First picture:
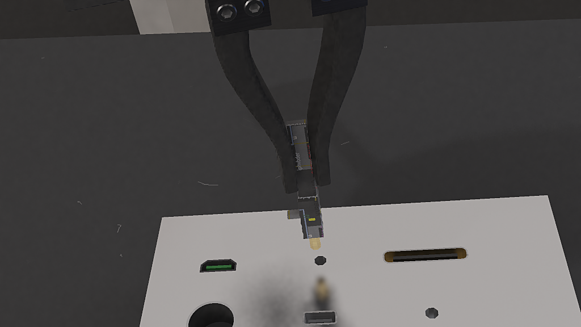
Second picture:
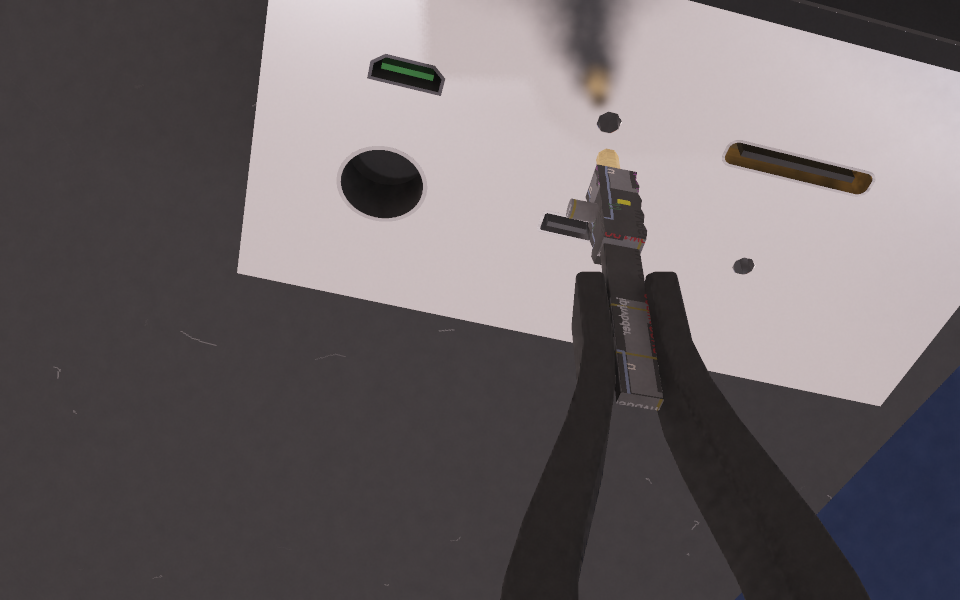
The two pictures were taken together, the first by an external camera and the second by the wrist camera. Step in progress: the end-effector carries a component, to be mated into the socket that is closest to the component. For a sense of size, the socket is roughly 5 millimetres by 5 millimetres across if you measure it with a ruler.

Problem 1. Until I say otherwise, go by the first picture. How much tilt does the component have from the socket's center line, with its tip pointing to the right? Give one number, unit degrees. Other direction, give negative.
0

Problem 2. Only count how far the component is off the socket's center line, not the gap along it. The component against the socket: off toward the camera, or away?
toward the camera

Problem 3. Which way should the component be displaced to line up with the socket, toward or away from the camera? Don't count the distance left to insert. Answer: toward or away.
away
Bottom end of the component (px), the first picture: x=315, y=246
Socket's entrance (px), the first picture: x=320, y=260
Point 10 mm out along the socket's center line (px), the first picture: x=318, y=245
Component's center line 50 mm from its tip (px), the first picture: x=302, y=161
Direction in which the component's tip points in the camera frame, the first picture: [0.12, 0.71, 0.70]
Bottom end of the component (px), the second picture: x=607, y=157
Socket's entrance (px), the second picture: x=609, y=122
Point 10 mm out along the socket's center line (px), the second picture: x=612, y=147
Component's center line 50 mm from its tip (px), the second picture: x=628, y=317
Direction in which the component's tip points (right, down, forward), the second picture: [0.03, -0.66, 0.75]
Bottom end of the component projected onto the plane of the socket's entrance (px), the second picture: x=603, y=128
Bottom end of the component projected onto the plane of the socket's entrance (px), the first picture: x=318, y=263
